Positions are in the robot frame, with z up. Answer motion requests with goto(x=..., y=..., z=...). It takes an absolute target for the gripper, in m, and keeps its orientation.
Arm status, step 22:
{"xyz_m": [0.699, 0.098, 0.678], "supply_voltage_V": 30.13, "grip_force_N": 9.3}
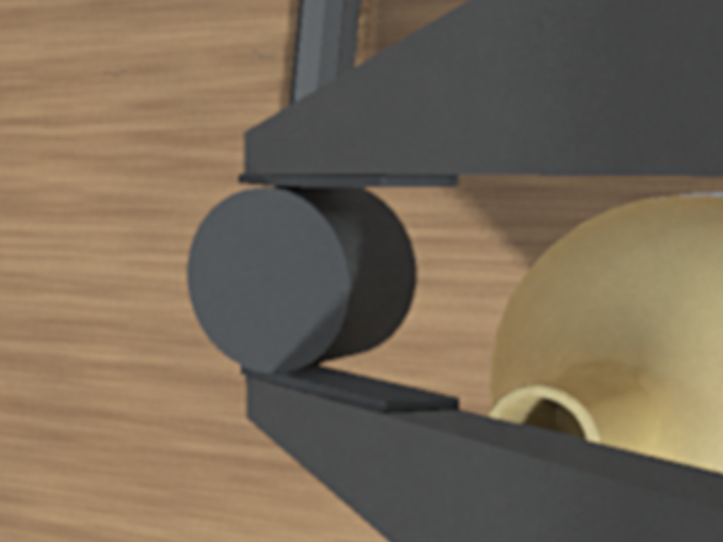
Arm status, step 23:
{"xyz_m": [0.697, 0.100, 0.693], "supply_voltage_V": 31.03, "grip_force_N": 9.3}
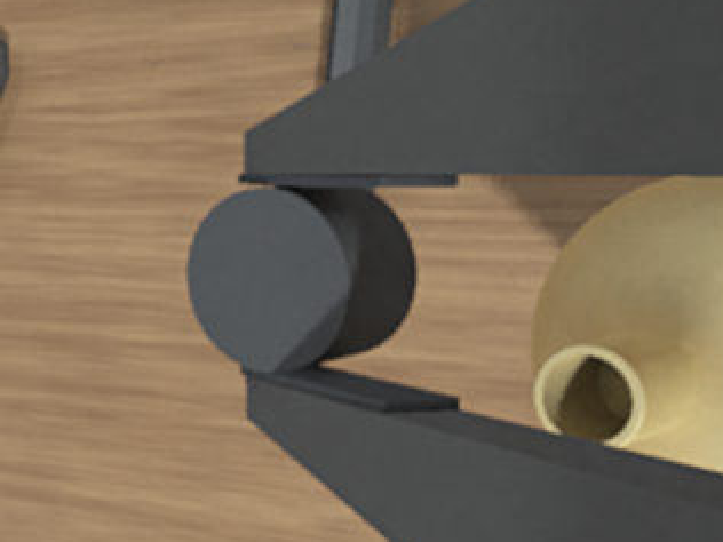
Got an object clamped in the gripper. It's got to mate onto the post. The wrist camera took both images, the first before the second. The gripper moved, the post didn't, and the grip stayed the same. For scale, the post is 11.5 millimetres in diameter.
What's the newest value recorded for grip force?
9.3 N
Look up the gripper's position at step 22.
[0.699, 0.098, 0.678]
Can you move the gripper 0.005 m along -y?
goto(x=0.697, y=0.095, z=0.693)
